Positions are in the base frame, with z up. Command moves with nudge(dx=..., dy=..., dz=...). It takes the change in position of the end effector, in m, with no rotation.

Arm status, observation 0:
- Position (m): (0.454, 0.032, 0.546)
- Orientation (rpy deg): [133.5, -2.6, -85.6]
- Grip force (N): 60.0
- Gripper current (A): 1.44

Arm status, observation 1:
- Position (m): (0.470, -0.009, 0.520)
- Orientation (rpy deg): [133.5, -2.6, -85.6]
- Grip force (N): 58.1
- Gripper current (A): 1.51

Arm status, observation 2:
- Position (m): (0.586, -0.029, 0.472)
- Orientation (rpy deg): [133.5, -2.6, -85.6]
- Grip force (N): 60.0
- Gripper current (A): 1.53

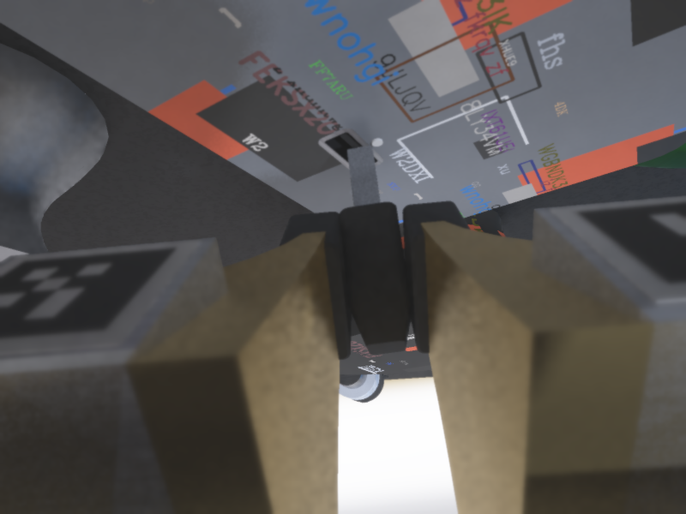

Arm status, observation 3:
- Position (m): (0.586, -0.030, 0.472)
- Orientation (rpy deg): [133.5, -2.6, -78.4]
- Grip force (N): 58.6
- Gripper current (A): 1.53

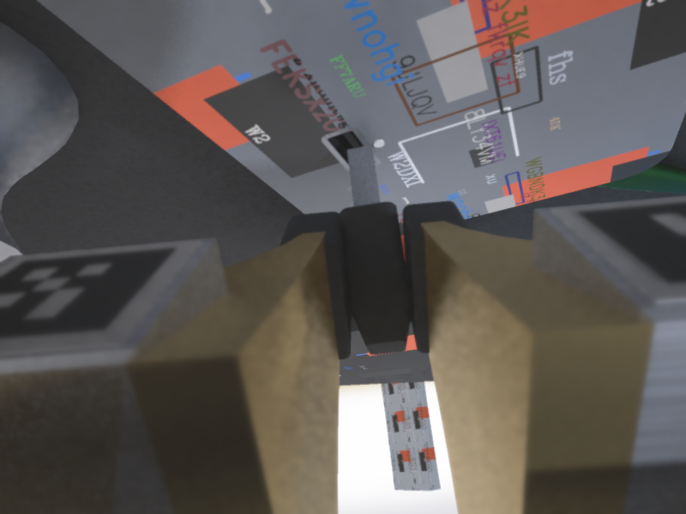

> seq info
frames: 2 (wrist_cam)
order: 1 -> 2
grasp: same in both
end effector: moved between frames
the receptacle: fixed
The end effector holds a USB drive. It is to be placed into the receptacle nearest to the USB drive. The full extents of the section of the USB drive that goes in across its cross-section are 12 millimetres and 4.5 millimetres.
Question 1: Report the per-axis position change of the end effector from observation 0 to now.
(0.132, -0.062, -0.074)
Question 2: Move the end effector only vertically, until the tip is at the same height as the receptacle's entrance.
nudge(dx=0.000, dy=0.000, dz=-0.003)
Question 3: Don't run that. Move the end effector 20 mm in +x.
nudge(dx=0.020, dy=0.000, dz=0.000)
